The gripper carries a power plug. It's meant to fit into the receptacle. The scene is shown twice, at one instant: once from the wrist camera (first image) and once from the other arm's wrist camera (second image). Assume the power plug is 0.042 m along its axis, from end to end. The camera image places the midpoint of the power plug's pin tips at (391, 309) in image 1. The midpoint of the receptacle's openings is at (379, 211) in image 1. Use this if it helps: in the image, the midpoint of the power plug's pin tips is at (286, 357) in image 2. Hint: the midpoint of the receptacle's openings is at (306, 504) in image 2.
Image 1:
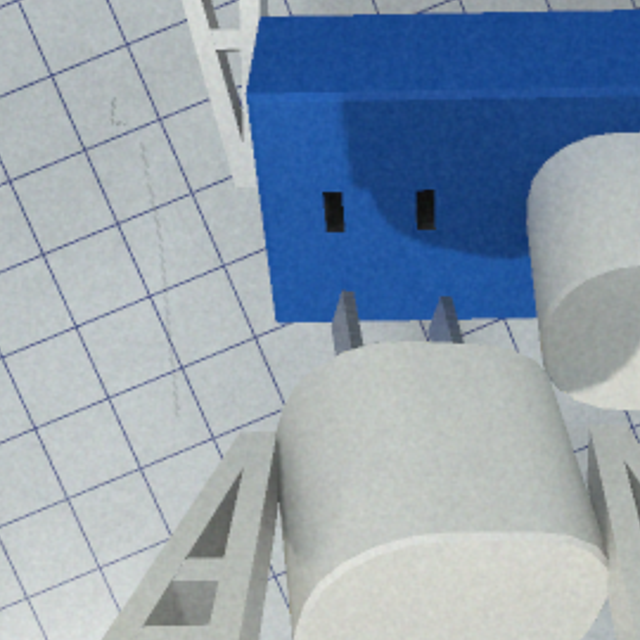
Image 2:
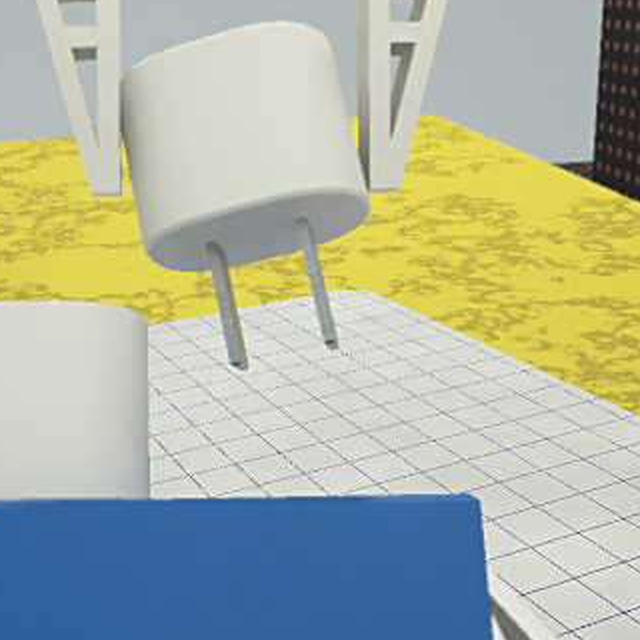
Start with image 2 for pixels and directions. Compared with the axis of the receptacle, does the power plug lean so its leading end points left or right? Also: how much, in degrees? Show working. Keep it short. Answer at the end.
Leading end at (286, 357)
30 mm back along its center line: (240, 153)
If it were straight, that would be at (275, 149)
The difference has a component of 35.0 px left
At about 7.07 px/mm, that's 35.0 / 7.07 = 5.0 mm
Its tail end leans asin(5.0 / 30) = 10° that way, so its leading end points right
Answer: Right, 10°
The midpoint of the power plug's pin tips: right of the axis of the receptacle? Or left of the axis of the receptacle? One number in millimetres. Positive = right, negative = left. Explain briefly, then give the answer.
Leading end at (286, 357), receptacle at (306, 504)
Gap along the axis ≈ 19.2 mm
Pushed straight in, it lands at (293, 504)
Its miss has a component of 13.2 px left
Scale that way ≈ 7.77 px/mm
Offset = 13.2 / 7.77 = 1.7 mm
Answer: -1.7
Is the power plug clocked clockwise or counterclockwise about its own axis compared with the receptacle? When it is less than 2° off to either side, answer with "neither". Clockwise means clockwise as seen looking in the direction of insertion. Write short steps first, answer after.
Across its leading end, its midline runs from (235, 369) to (338, 345)
Matched to the receptacle, that would run from (234, 367) to (337, 348)
So it's rolled about 16° clockwise
Answer: Clockwise
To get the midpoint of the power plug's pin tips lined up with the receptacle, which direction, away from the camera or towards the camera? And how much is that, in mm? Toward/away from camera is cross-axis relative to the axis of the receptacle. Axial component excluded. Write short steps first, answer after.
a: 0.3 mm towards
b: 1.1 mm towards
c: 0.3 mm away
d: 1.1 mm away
Image 2: leading end at (286, 357), receptacle at (306, 504)
Image 1: leading end at (391, 309), receptacle at (379, 211)
Let g be the gap along the axis, d the offset away from image 2's camera, and s the offset to the right in image 2
s ≈ -1.7 mm
In image 2 it looks 19.3 mm out along the axis: 1.0 g - 0.05 d = 19.3
In image 1 it looks 12.2 mm out along the axis: 0.67 g + 0.74 d - 0.06 s = 12.2
Solving: g = 19.2 mm, d = -1.1 mm
Answer: d
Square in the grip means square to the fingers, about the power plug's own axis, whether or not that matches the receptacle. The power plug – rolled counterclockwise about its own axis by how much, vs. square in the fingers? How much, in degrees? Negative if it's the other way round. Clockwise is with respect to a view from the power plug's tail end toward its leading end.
-16
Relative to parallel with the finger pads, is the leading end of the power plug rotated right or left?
Right
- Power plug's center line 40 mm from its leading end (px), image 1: (452, 600)
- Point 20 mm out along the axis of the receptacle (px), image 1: (376, 318)
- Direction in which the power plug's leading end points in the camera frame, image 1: [-0.18, -0.60, 0.78]
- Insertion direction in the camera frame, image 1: [-0.01, -0.61, 0.79]
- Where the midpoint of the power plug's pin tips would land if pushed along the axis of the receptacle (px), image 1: (392, 206)
